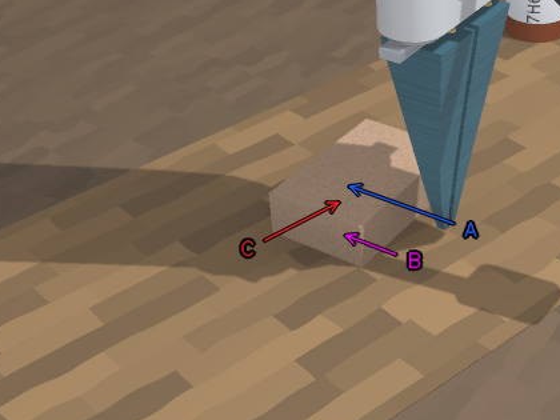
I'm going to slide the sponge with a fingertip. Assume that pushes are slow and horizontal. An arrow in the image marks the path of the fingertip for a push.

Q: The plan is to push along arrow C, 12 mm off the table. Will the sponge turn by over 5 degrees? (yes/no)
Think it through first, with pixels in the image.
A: The push goes from [264, 240] to [338, 202].
In the image, it goes mostly right.
The center of mass is at [364, 188].
The push's line passes through the center of mass.
Pushing right, through the center of mass, slides it with almost no turn.
Answer: no
